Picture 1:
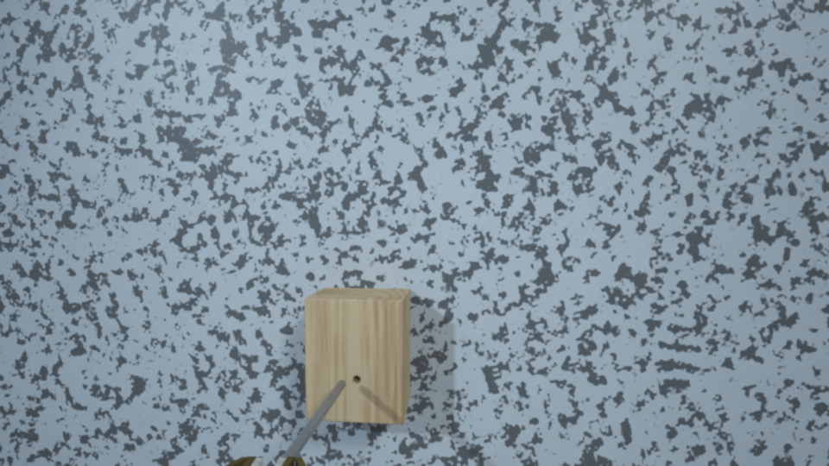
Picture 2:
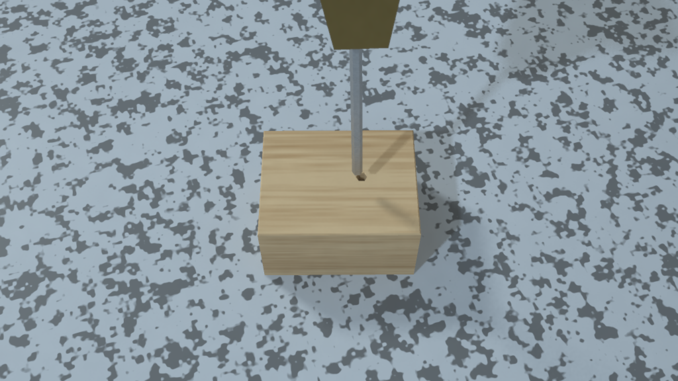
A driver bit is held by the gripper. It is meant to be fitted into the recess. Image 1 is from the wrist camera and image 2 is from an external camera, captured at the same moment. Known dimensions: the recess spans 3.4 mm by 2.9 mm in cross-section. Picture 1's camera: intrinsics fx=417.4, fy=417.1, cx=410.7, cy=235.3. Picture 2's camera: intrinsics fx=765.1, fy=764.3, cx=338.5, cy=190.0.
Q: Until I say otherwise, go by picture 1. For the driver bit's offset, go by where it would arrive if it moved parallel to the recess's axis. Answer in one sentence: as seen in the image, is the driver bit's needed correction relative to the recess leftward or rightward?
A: Its needed correction is rightward.
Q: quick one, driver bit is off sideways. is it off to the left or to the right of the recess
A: to the left
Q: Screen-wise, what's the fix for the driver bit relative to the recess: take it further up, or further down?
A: Take it further down on the screen.
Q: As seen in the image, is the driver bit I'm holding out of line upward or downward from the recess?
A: upward
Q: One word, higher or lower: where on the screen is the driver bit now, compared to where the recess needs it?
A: higher
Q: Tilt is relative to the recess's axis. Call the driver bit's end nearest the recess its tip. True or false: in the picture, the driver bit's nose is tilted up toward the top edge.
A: False
